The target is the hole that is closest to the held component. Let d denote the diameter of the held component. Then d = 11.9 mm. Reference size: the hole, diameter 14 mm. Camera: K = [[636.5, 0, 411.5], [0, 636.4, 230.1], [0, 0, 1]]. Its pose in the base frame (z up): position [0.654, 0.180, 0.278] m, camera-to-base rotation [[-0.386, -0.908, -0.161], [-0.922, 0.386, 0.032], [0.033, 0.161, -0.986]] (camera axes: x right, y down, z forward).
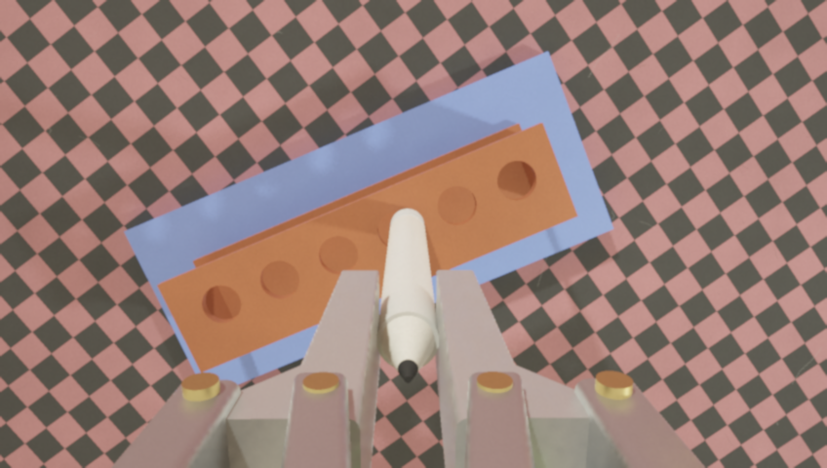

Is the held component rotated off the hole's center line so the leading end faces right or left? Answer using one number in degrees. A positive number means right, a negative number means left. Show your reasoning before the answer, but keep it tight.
Leading end at (407, 224)
50 mm back along its center line: (407, 261)
If it were straight, that would be at (412, 252)
The difference has a component of 4.5 px left
At about 3.6 px/mm, that's 4.5 / 3.6 = 1.2 mm
Its back end leans asin(1.2 / 50) = 1° that way, so its leading end points right
So: 1
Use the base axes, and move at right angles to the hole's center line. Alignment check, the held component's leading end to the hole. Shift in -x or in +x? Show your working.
Move right ≈ -3.5 mm, along [-0.39, -0.92, 0.00]
Move down in the image ≈ 2.1 mm, along [-0.92, 0.39, 0.00]
x: -3.5 × -0.39 + 2.1 × -0.92 = -0.6 mm
So: -x
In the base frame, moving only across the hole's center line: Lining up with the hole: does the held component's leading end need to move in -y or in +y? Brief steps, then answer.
Move right ≈ -3.5 mm, along [-0.39, -0.92, 0.00]
Move down in the image ≈ 2.1 mm, along [-0.92, 0.39, 0.00]
y: -3.5 × -0.92 + 2.1 × 0.39 = 4.0 mm
So: +y
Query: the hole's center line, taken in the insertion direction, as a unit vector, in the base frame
[0.00, 0.00, -1.00]
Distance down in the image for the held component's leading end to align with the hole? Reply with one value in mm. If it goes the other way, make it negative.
2.1
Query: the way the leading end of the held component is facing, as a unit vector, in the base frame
[0.04, -0.04, -1.00]
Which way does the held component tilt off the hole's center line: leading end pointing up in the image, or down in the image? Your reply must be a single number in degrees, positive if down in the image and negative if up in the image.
-3
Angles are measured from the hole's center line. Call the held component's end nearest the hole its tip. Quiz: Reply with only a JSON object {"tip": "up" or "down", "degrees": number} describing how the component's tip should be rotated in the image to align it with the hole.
{"tip": "down", "degrees": 3}
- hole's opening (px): (397, 230)
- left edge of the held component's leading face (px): (393, 224)
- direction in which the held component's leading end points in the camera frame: [-0.01, -0.21, 0.98]
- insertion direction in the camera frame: [-0.03, -0.16, 0.99]
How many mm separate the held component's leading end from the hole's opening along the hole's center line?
Unclear when looking along the axis: probably 0 to 9 mm. A look from the side would help.
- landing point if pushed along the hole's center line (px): (407, 224)
